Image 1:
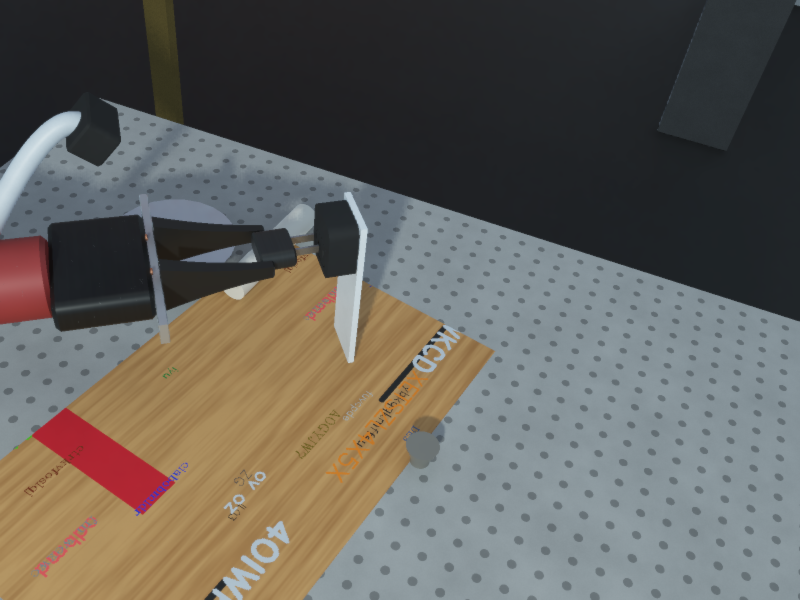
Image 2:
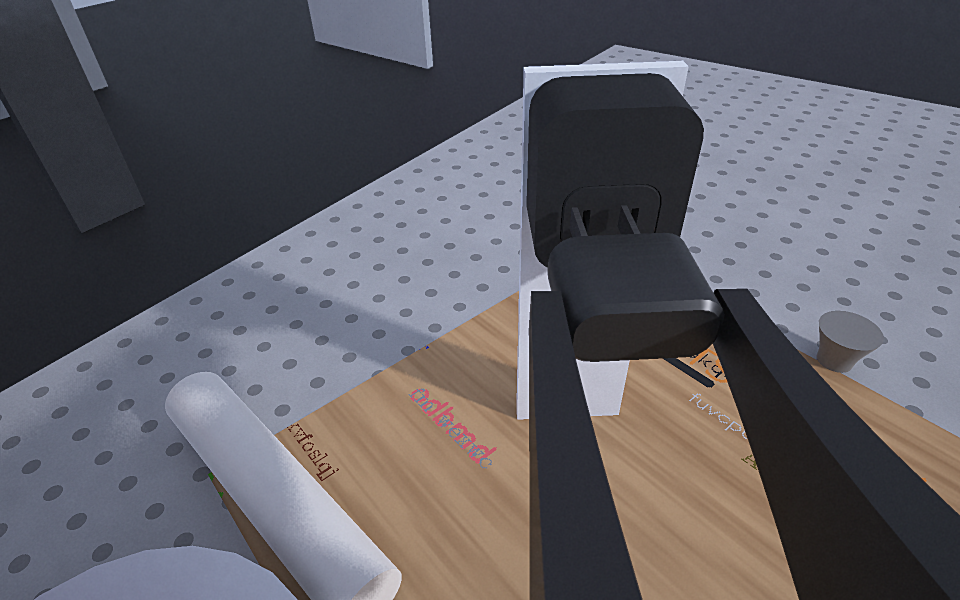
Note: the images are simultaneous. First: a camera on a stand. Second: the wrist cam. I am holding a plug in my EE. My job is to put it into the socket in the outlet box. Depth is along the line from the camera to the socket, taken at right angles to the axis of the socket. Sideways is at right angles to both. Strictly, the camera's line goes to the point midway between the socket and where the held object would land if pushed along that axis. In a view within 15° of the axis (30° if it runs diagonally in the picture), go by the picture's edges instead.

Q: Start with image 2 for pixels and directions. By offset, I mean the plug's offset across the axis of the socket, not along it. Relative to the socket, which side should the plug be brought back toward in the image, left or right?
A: Right
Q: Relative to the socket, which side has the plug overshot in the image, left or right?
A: Left
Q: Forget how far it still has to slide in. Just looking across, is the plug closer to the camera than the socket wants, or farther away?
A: closer
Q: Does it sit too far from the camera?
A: No.
